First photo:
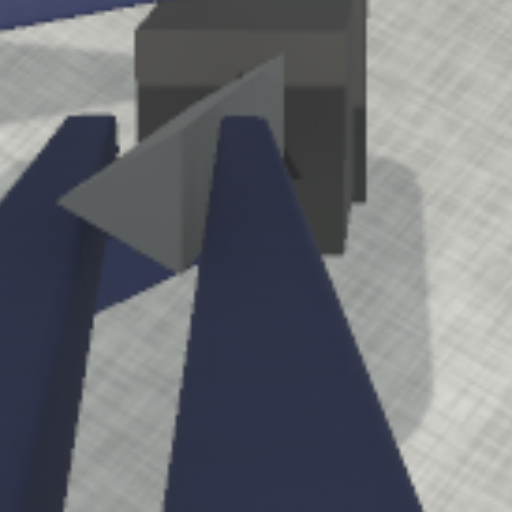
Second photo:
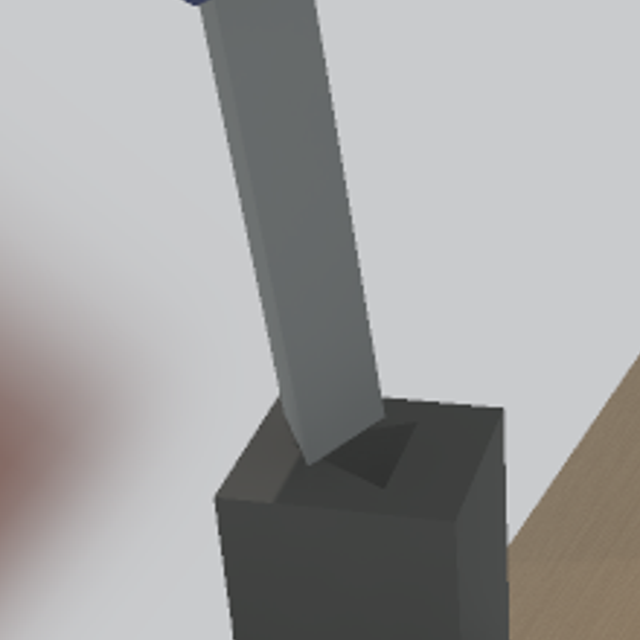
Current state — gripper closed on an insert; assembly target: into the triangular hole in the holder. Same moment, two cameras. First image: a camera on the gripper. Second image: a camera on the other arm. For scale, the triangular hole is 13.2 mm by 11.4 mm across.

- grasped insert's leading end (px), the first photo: [253, 104]
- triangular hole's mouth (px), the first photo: [240, 143]
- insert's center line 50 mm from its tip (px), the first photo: [179, 167]
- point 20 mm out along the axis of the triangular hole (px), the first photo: [224, 183]
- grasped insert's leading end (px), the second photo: [326, 431]
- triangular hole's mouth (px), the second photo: [364, 450]
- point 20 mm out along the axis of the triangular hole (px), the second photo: [349, 265]
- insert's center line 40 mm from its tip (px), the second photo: [250, 41]
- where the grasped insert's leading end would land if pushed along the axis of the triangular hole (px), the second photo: [326, 439]
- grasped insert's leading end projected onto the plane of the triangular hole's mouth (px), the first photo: [254, 102]
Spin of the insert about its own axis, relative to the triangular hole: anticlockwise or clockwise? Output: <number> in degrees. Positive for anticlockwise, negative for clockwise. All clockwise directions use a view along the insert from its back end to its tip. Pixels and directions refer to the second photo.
-29
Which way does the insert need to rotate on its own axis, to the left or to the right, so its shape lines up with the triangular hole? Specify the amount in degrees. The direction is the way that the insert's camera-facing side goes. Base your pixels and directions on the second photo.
right, 29°
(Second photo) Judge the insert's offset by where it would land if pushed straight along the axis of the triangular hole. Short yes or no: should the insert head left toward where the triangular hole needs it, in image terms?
No
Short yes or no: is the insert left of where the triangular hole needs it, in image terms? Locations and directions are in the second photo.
Yes
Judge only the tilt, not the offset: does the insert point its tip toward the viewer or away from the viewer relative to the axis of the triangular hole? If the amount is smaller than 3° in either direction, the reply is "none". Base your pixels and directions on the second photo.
none
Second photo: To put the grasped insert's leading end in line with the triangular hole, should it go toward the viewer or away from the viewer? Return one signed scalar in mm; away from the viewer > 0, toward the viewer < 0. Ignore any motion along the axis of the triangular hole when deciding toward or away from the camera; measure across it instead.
-2.8
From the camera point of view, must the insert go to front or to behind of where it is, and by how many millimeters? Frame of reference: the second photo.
To front, 2.8 mm
